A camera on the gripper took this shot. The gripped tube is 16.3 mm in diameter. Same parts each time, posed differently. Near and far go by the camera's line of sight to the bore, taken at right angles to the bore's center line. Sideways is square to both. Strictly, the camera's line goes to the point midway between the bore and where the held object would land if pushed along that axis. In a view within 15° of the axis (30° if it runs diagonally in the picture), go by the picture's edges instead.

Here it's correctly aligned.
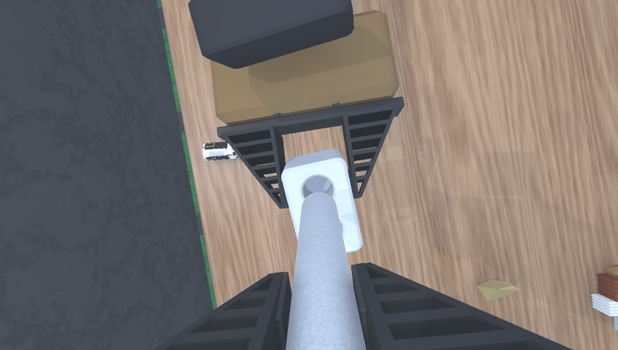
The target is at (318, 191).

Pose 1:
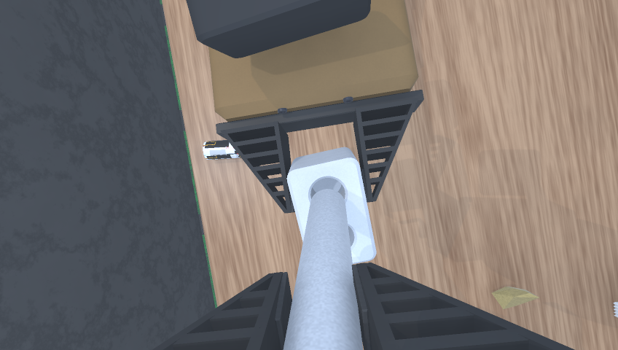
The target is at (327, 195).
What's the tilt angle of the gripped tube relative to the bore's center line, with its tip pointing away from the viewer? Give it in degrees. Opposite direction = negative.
-1
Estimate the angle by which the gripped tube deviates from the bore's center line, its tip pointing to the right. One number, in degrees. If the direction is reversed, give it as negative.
3
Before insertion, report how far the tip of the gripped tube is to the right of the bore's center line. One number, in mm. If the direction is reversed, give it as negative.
-0.6
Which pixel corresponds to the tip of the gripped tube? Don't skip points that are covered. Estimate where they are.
(327, 205)
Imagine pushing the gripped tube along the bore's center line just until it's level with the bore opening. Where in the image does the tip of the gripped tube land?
(327, 198)

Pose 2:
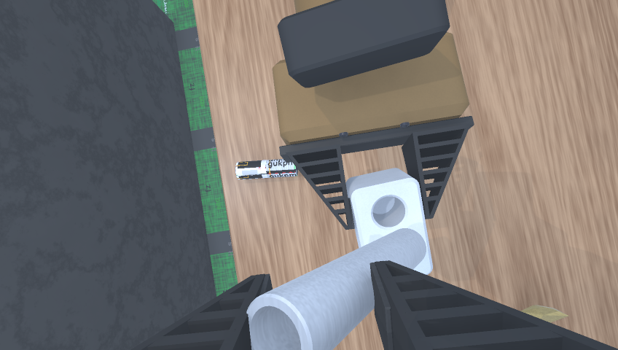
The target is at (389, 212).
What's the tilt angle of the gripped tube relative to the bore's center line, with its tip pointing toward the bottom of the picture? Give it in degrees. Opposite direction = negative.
10
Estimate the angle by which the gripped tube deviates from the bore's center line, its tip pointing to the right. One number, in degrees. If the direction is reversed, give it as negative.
31
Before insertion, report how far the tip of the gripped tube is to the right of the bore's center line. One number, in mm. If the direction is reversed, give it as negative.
0.7
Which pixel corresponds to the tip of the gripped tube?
(406, 246)
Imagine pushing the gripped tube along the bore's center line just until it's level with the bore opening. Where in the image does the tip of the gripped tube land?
(390, 223)

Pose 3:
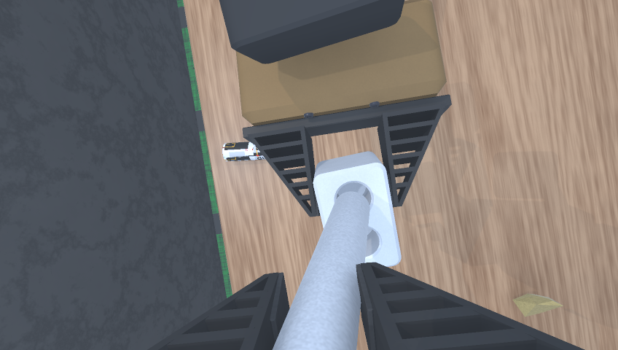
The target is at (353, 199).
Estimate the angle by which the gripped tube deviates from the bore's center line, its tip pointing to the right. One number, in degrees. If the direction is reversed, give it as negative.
9
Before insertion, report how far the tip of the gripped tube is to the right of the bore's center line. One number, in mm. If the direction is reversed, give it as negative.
-1.9
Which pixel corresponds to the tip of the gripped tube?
(351, 208)
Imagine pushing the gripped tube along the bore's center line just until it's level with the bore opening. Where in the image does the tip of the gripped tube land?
(350, 199)

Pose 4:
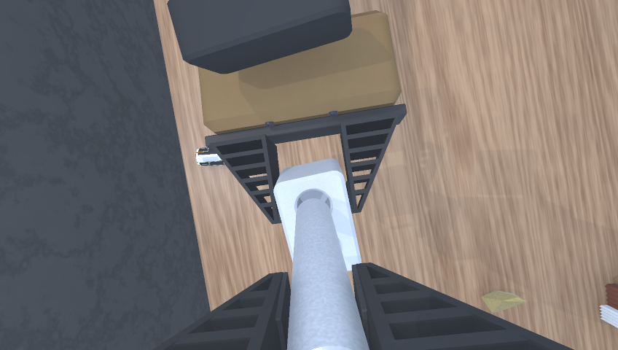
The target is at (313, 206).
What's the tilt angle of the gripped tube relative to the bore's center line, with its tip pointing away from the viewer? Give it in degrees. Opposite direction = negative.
3
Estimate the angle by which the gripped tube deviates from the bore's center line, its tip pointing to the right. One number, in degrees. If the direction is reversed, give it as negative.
-2
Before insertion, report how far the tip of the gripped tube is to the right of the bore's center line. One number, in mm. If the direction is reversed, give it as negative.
-0.1
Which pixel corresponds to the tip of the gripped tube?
(313, 215)
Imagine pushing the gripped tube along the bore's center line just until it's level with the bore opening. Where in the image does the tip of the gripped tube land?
(313, 206)

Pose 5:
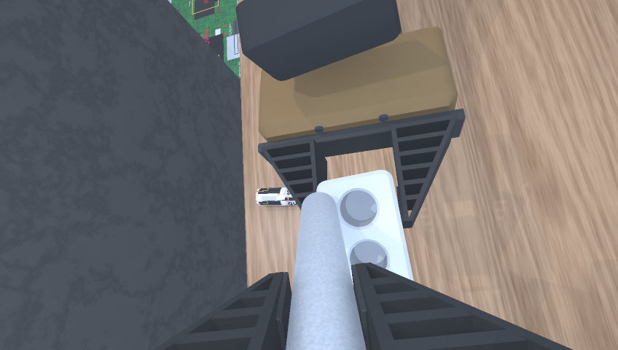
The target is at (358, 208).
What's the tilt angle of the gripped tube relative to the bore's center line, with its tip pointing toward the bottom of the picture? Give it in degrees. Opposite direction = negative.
-15
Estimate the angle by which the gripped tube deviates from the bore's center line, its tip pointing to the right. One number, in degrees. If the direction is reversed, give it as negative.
-12
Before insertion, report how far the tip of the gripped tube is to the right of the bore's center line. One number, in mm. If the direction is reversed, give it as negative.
-17.5
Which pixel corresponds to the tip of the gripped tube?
(319, 208)
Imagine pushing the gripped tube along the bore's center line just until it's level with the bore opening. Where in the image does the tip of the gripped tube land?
(321, 207)

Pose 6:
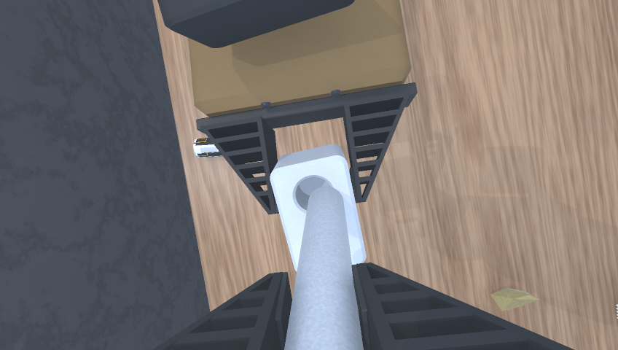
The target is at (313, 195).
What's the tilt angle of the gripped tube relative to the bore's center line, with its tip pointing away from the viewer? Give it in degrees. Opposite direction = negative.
-2
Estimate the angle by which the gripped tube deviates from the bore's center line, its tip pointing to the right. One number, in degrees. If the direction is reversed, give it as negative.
2
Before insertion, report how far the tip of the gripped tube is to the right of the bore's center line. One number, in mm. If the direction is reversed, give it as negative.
5.5
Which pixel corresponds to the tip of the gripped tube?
(325, 203)
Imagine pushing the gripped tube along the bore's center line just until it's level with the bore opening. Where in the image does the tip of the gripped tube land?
(325, 202)

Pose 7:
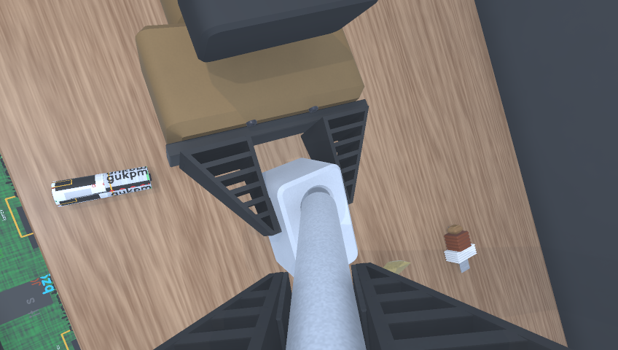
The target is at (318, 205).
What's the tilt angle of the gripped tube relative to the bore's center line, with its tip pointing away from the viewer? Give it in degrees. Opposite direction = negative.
27
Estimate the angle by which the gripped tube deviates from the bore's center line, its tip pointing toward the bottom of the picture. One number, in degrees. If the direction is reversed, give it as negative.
-18
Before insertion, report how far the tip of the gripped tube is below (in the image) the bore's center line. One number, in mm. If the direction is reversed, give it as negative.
1.4
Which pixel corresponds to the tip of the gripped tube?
(319, 208)
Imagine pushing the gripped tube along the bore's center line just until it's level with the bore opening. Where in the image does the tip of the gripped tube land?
(313, 206)
